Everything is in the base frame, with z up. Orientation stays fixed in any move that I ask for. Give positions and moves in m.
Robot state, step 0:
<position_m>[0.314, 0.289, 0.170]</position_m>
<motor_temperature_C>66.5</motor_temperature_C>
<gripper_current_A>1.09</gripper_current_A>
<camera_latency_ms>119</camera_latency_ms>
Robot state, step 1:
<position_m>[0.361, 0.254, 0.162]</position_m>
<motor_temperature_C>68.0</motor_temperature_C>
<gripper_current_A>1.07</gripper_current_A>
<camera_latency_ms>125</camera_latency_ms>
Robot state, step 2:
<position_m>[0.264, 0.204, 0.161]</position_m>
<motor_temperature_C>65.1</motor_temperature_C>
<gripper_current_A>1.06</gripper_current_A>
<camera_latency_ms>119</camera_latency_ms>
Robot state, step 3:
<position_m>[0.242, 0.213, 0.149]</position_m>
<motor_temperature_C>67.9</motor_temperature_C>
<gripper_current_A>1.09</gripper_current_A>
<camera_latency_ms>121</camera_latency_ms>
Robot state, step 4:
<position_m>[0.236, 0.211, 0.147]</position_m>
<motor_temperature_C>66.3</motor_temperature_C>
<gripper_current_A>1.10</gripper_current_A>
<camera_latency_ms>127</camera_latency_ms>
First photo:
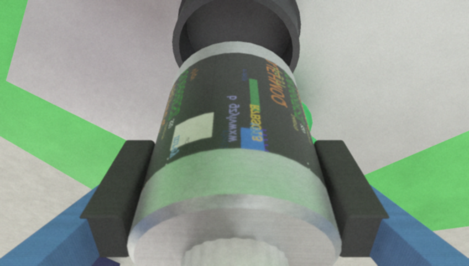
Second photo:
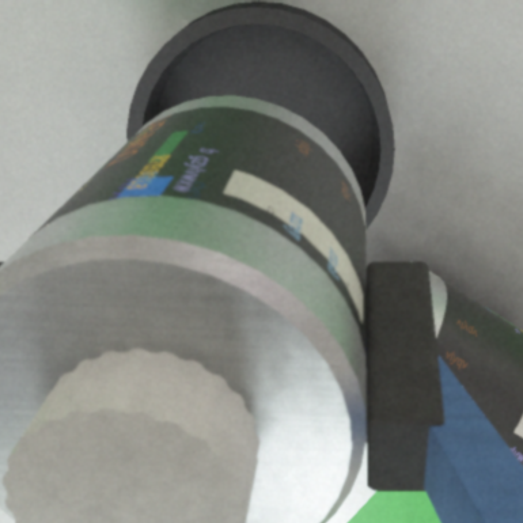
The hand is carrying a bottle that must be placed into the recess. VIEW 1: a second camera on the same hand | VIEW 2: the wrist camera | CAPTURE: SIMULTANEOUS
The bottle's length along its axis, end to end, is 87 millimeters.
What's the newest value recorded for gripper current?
1.10 A
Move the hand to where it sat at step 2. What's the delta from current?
[0.028, -0.007, 0.014]
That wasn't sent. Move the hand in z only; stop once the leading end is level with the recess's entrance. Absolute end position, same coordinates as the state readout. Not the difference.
[0.236, 0.211, 0.101]
